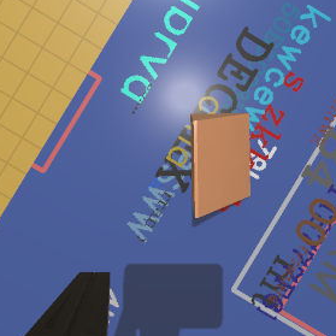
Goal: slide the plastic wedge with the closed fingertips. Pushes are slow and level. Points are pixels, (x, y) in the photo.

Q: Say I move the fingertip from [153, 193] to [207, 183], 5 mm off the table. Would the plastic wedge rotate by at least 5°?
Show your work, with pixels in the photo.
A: In the photo, it goes mostly right.
The center of mass is at [213, 159]. Projected to the push's height, it's at [212, 155].
The push's line passes below the center of mass.
Pushing right, below the center of mass, turns it counterclockwise.
Answer: Yes
